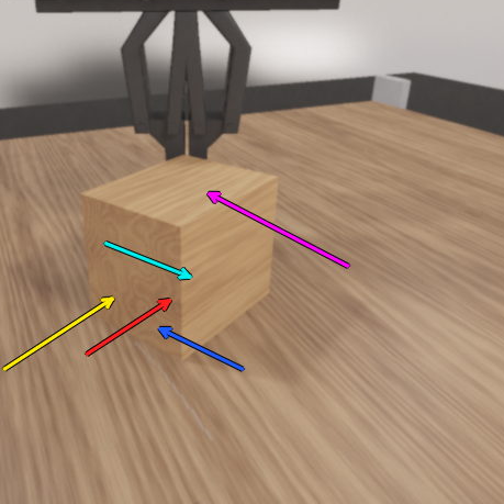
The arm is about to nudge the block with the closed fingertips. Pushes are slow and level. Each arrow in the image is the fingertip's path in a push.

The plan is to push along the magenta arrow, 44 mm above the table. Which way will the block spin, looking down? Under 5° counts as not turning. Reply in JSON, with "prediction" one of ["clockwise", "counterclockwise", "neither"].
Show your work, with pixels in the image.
The push goes from [347, 265] to [209, 193].
In the image, it goes mostly left.
The center of mass is at [183, 247]. Projected to the push's height, it's at [182, 214].
The push's line passes above the center of mass.
Pushing left, above the center of mass, turns it counterclockwise.
Answer: {"prediction": "counterclockwise"}
